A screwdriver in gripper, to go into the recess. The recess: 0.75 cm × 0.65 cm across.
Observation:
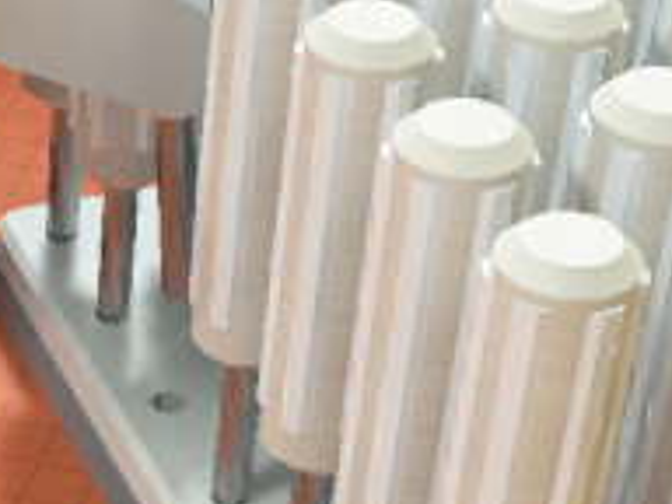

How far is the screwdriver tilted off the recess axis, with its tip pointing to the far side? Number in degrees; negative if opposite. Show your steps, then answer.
If it were straight, the screwdriver would be seen about 57° from end-on
It's seen about 55° from end-on
Its top leans 57 - 55 = 2° to the near side, so its tip points to the far side
Final answer: 2

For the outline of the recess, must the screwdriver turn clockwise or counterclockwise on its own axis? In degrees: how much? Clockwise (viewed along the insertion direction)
Unclear from this view: somewhere between 15° clockwise and 25° counterclockwise. A closer look or another angle would help.

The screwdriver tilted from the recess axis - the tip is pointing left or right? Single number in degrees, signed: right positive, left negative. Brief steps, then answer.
Tip at (179, 293)
30 mm back along its center line: (175, 151)
If it were straight, that would be at (192, 148)
The difference has a component of 16.1 px left
At about 5.8 px/mm, that's 16.1 / 5.8 = 2.8 mm
Its top leans asin(2.8 / 30) = 5° that way, so its tip points right
Final answer: 5
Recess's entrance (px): (169, 402)
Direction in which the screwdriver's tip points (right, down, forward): [0.12, 0.74, 0.66]
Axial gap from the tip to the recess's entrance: 25.5 mm
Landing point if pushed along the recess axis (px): (170, 407)
